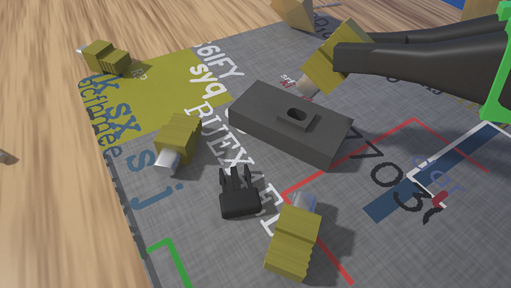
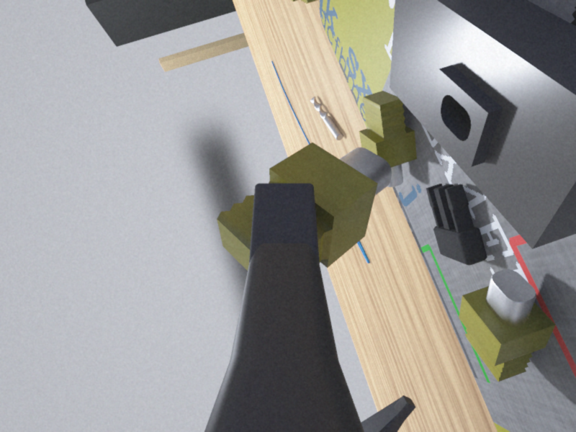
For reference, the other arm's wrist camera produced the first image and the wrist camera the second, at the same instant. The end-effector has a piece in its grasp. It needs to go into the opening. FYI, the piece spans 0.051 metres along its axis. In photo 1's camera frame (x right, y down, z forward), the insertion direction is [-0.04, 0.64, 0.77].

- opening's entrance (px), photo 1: (297, 114)
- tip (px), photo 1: (304, 90)
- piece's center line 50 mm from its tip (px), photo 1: (360, 35)
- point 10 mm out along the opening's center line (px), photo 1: (299, 104)
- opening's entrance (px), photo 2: (454, 117)
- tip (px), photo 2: (372, 166)
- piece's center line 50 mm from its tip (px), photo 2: (249, 255)
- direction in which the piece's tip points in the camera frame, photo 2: [0.74, -0.51, 0.45]
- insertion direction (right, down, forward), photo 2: [0.95, -0.31, 0.05]
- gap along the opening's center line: 29 mm
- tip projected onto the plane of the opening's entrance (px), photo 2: (457, 138)
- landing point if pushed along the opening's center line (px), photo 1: (298, 120)
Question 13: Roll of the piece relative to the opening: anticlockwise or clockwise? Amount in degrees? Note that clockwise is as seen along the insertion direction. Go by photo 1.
clockwise, 2°
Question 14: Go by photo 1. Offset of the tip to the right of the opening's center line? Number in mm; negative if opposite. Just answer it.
2
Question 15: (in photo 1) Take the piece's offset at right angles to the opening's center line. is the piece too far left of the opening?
no
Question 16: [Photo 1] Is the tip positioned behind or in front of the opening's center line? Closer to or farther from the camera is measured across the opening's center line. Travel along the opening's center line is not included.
in front
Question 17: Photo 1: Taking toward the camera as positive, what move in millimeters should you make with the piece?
-6 mm
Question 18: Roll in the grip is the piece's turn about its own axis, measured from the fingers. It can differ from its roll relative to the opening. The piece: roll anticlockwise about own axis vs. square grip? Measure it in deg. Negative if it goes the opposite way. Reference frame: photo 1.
0
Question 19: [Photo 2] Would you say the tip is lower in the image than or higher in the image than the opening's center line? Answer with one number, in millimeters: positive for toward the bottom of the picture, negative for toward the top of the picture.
6
